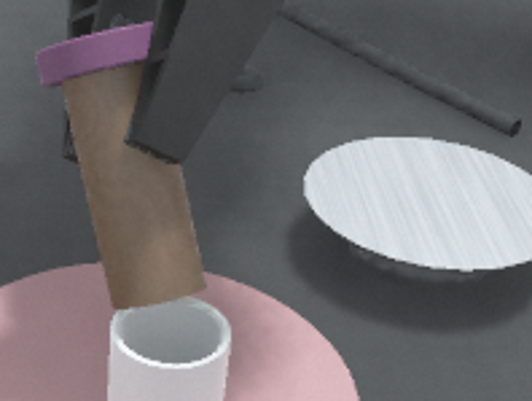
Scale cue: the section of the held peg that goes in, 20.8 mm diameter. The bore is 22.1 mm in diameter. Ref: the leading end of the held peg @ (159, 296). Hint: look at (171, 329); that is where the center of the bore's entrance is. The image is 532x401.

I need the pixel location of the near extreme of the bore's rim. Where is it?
(168, 361)
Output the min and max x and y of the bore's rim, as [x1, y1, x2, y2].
[120, 299, 221, 361]
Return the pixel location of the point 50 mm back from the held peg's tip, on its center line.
(107, 64)
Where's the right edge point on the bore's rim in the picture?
(222, 333)
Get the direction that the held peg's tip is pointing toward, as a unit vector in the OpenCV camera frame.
[0.22, 0.96, 0.15]
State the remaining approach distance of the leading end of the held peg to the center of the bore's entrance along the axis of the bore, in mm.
5.6 mm
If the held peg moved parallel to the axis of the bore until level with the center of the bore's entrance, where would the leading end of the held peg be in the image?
(157, 317)
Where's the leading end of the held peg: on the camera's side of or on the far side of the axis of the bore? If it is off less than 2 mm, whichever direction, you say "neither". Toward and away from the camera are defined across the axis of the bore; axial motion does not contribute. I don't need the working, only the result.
Far side
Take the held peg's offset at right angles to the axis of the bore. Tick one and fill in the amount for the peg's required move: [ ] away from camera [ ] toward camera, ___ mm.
Toward camera, 3.9 mm
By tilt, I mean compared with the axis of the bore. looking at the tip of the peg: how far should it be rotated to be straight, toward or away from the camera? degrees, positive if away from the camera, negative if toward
+27°
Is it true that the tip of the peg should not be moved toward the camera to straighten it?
Yes
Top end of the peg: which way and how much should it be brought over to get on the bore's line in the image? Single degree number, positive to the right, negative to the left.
17°
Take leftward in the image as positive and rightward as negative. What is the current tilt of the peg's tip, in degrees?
-17°
